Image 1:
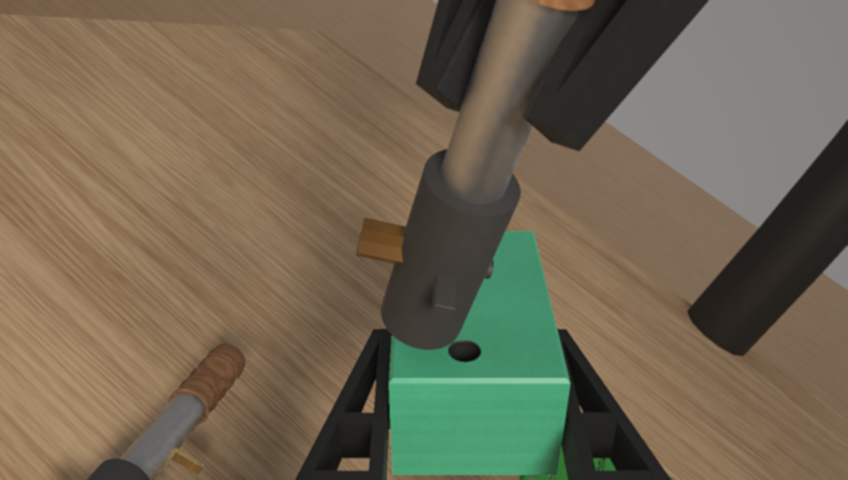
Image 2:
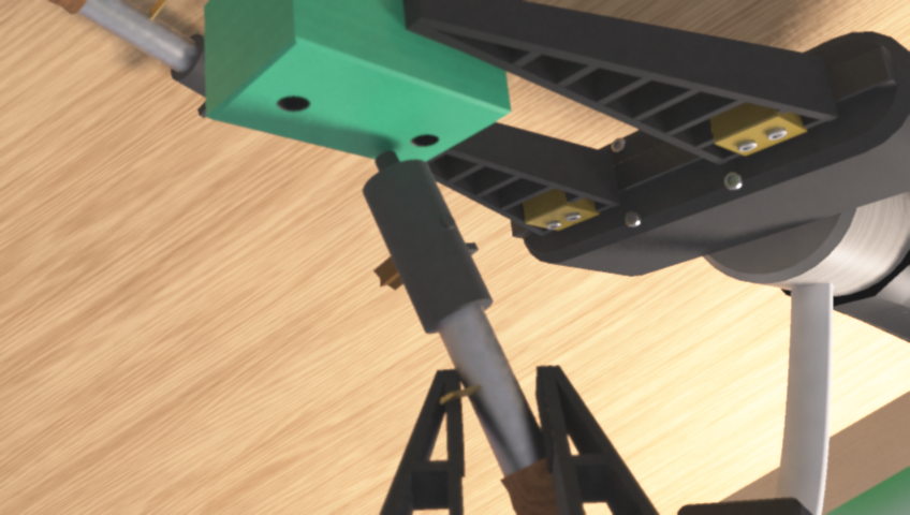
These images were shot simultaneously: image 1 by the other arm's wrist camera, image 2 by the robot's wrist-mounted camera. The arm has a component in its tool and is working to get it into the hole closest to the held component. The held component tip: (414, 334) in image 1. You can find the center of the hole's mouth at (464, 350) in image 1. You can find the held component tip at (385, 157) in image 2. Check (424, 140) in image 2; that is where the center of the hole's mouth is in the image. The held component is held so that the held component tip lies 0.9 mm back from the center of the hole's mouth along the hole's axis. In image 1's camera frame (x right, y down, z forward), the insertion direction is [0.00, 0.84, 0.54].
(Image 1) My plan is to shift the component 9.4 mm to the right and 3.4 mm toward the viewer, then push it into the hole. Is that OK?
Not yet. Swing the component's back end 14° to the left and 12° away from the viewer, pivoting on its tip. Then make that move, and guide it straight in.
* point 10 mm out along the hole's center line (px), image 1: (466, 308)
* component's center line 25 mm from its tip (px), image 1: (448, 243)
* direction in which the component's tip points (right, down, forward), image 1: [-0.23, 0.69, 0.69]
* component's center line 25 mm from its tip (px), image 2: (431, 256)
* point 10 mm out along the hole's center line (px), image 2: (429, 184)
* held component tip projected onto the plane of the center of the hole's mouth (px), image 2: (384, 153)
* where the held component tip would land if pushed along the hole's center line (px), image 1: (414, 338)
